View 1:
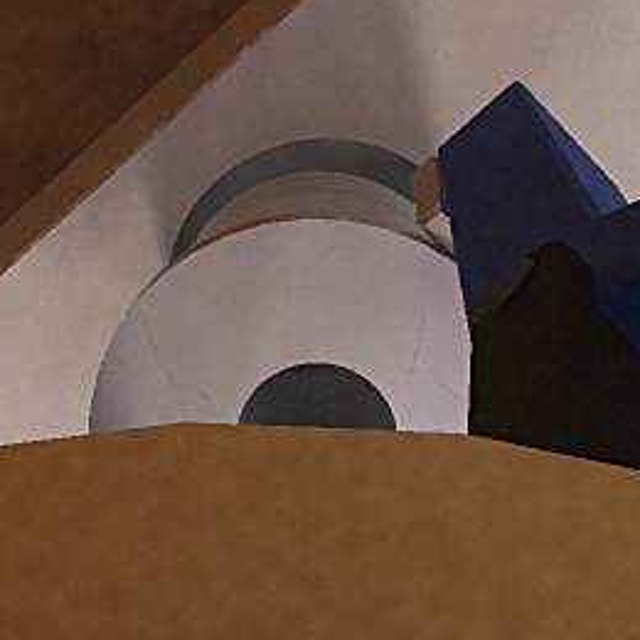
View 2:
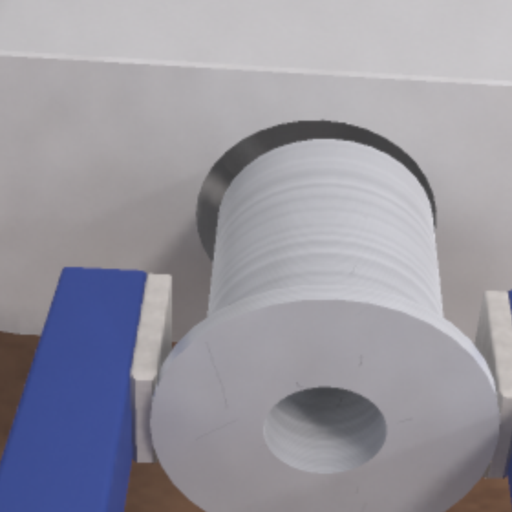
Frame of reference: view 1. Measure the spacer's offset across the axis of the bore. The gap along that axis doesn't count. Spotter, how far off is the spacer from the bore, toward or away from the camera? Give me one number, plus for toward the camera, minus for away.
-0.9 mm
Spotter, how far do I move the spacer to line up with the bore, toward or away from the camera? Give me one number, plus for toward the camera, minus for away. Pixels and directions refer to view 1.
+0.9 mm
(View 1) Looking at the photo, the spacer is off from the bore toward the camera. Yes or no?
No
